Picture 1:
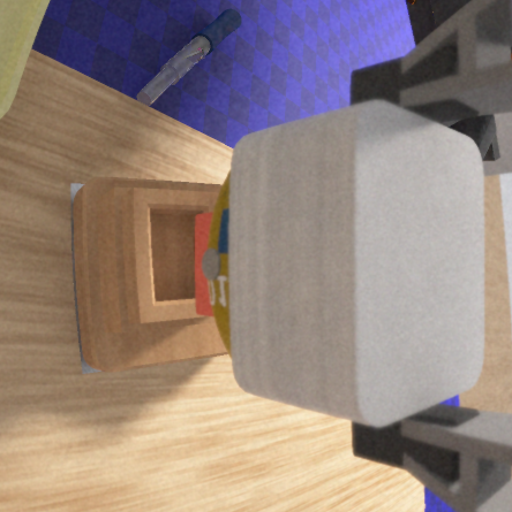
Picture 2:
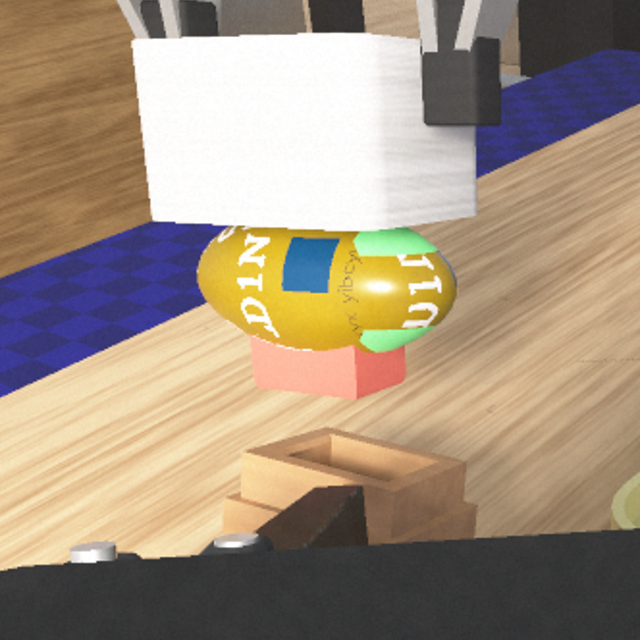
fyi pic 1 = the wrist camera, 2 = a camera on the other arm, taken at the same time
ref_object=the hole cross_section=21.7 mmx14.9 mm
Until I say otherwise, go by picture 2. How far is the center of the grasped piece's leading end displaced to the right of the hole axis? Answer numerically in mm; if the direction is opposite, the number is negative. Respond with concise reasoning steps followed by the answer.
Tip at (331, 385), hole at (357, 456)
Gap along the axis ≈ 12.7 mm
Pushed straight in, it lands at (327, 455)
Its miss has a component of 30.3 px to the left
Scale that way ≈ 5.82 px/mm
Offset = 30.3 / 5.82 = 5.2 mm
Answer: -5.2
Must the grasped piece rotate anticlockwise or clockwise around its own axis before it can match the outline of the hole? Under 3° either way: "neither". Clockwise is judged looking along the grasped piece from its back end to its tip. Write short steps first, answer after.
Across its tip, its midline runs from (284, 379) to (380, 390)
Matched to the hole, that would run from (283, 379) to (380, 390)
So it's rolled about 1° clockwise
Answer: neither
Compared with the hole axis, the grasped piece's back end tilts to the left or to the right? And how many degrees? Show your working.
Tip at (331, 385)
50 mm back along its center line: (309, 76)
If it were straight, that would be at (348, 79)
The difference has a component of 39.2 px to the left
At about 6.51 px/mm, that's 39.2 / 6.51 = 6.0 mm
Its back end leans asin(6.0 / 50) = 7° that way, so its tip points to the right
Answer: Left, 7°
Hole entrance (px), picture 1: (181, 253)
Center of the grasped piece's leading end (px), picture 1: (220, 264)
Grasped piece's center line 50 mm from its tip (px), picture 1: (405, 263)
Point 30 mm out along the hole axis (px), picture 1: (248, 235)
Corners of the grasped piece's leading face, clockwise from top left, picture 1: (195, 217), (244, 220), (245, 307), (195, 311)
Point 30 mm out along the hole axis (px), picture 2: (368, 287)
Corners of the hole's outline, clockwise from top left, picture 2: (280, 451), (331, 436), (432, 461), (386, 479)
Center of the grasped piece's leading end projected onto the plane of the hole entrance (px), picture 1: (194, 269)
